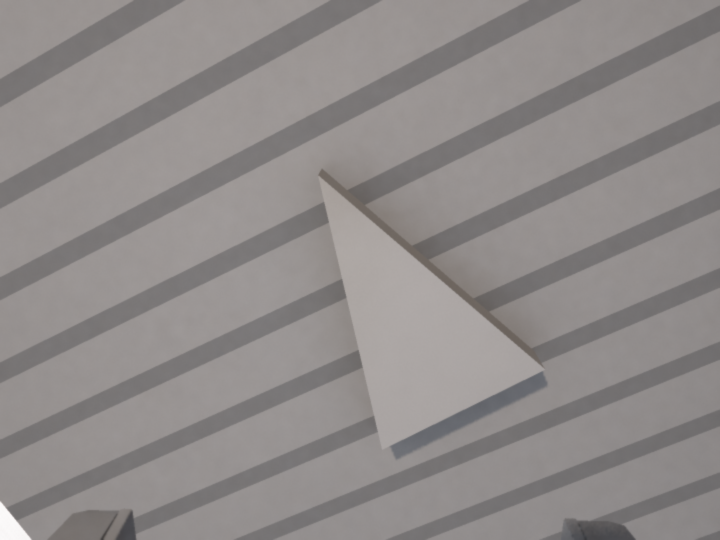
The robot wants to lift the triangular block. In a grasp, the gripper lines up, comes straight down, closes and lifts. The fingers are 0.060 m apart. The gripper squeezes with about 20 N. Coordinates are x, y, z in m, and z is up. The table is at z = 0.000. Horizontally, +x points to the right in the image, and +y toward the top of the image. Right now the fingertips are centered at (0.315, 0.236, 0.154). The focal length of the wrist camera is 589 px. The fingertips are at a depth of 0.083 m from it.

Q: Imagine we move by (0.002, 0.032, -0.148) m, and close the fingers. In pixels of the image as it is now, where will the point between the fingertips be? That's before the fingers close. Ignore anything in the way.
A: (367, 161)

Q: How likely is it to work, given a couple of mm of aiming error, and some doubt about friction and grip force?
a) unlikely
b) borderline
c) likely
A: b

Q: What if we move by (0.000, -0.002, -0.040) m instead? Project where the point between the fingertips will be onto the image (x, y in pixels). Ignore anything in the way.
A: (354, 399)

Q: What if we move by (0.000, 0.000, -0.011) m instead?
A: (349, 480)

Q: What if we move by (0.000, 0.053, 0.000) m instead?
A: (347, 150)

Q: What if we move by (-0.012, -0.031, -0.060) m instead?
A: (311, 457)

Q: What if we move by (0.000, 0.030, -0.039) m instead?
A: (354, 251)

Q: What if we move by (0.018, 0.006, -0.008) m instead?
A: (465, 458)

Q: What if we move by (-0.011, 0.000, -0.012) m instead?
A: (282, 476)

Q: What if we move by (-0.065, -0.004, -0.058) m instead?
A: (82, 362)
